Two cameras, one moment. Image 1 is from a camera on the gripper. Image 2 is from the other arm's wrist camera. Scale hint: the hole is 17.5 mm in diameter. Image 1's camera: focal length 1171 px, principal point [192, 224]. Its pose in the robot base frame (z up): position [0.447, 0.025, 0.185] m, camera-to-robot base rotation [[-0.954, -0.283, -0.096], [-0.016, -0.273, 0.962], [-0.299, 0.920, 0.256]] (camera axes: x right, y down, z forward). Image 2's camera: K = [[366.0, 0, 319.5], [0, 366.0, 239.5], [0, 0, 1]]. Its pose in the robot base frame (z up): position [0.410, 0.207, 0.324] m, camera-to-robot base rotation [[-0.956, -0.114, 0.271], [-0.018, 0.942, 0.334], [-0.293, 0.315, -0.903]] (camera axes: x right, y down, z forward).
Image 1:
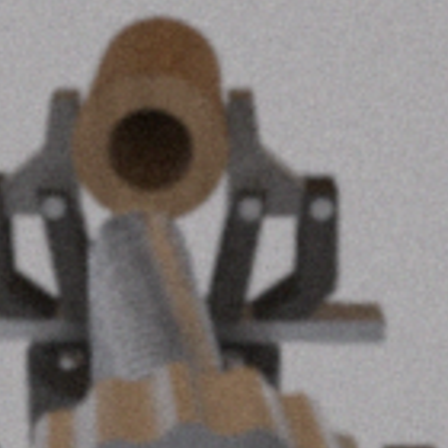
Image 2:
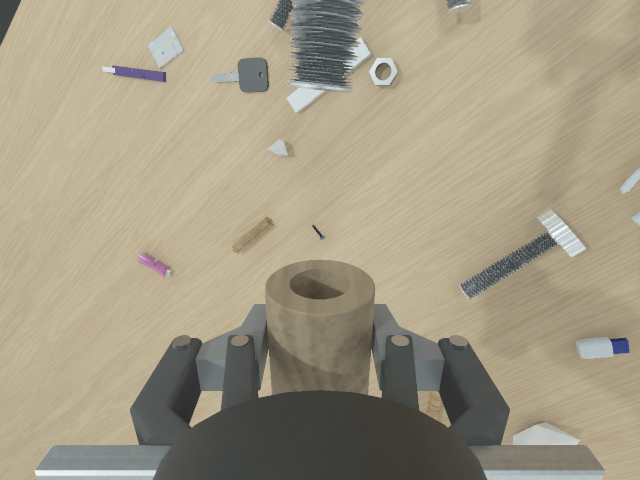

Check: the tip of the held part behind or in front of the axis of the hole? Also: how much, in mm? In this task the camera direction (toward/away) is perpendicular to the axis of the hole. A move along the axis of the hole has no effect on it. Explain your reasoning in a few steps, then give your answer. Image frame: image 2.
Image 2: leading end at [319, 89], hole at [320, 283]
Image 1: leading end at [138, 252], hole at [150, 150]
Let g be the gap along the axis, d the offset away from image 2's camera, and s the offset to the right in image 2
s ≈ -0.1 mm
In image 2 it looks 43.3 mm out along the axis: 0.87 g + 0.49 d = 43.3
In image 1 it looks 16.2 mm out along the axis: 0.27 g - 0.95 d - 0.13 s = 16.2
Solving: g = 51.2 mm, d = -2.5 mm
Answer: In front, 2.5 mm
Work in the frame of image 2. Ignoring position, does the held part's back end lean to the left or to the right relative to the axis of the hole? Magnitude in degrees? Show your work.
Leading end at [319, 89]
10 mm back along its center line: [324, 39]
If it were straight, that would be at [319, 39]
The difference has a component of 4.6 px to the right
At about 4.65 px/mm, that's 4.6 / 4.65 = 1.0 mm
Its back end leans asin(1.0 / 10) = 6° that way, so its leading end points to the left
Answer: Right, 6°
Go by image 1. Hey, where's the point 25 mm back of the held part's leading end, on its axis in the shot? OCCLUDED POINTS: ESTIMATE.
[148, 315]
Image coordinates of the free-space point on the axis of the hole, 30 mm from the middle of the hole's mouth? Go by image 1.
[144, 196]
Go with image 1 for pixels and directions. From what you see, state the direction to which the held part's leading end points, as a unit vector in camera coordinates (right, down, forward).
[-0.10, -0.33, 0.94]
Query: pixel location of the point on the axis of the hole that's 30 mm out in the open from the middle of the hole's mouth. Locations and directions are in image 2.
[320, 179]
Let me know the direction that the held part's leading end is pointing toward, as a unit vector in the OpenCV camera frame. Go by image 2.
[-0.10, 0.92, 0.39]
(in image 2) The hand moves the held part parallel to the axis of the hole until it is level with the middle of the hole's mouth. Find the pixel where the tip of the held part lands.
[319, 287]
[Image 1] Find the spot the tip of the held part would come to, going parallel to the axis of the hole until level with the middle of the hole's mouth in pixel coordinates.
[150, 162]
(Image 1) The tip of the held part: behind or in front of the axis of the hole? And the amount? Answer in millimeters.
Behind, 2.5 mm
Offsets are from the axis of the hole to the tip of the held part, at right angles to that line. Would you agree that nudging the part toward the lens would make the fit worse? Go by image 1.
No
